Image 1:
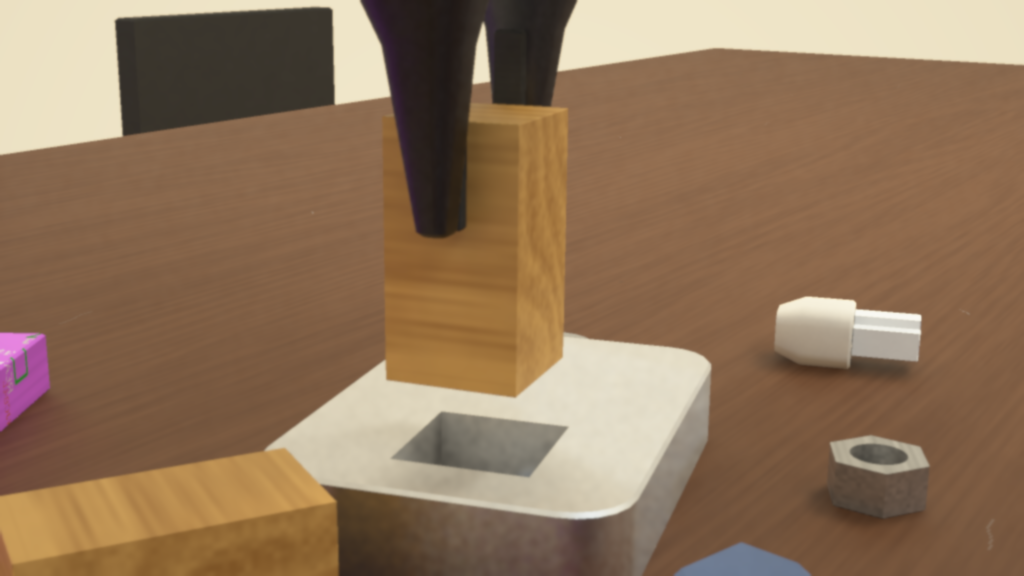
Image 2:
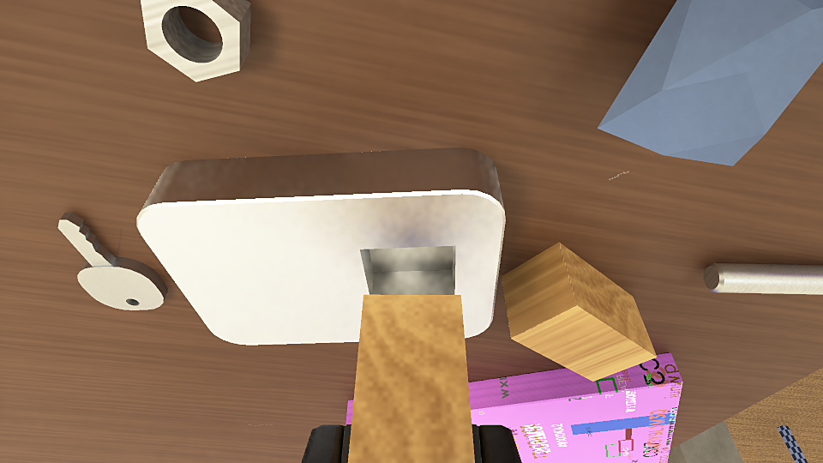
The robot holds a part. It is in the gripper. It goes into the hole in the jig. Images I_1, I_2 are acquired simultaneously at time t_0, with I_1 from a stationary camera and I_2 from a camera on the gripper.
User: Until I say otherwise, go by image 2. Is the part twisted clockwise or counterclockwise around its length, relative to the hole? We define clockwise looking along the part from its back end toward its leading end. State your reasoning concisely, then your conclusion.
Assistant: Across its leading end, its midline runs from [366, 320] to [457, 321]
Matched to the hole, that would run from [367, 322] to [457, 319]
So it's rolled about 3° clockwise
Final answer: clockwise
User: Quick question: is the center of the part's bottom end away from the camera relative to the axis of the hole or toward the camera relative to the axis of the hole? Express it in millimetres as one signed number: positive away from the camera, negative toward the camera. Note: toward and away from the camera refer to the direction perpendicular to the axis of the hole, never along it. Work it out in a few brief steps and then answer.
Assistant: Image 2: leading end at [412, 320], hole at [410, 276]
Image 1: leading end at [476, 369], hole at [482, 442]
Let g be the gap along the axis, d the offset away from image 2's camera, and s the offset to the right in image 2
s ≈ 0.5 mm
In image 2 it looks 10.7 mm out along the axis: 0.8 g + 0.61 d = 10.7
In image 1 it looks -0.9 mm across the axis (right is positive): -0.93 d - 0.38 s = -0.9
Solving: g = 12.8 mm, d = 0.8 mm
Final answer: 0.8
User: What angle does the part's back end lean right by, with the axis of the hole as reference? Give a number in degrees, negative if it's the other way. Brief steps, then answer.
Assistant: Leading end at [412, 320]
30 mm back along its center line: [411, 450]
If it were straight, that would be at [412, 450]
The difference has a component of 0.8 px left
At about 4.98 px/mm, that's 0.8 / 4.98 = 0.2 mm
Its back end leans asin(0.2 / 30) = 0° that way
Final answer: 0
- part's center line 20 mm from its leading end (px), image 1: [477, 250]
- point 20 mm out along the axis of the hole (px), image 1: [482, 327]
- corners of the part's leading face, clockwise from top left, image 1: [385, 380], [442, 343], [563, 358], [515, 398]
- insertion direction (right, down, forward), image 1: [-0.01, 0.97, 0.26]
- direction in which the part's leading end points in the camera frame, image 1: [-0.01, 0.97, 0.25]
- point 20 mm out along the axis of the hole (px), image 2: [410, 345]
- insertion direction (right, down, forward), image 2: [0.00, -0.73, 0.68]
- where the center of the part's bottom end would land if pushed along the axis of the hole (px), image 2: [412, 278]
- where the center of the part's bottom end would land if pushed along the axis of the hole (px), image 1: [476, 442]
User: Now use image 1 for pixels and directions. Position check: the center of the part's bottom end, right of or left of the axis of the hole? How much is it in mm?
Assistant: 0.9 mm left
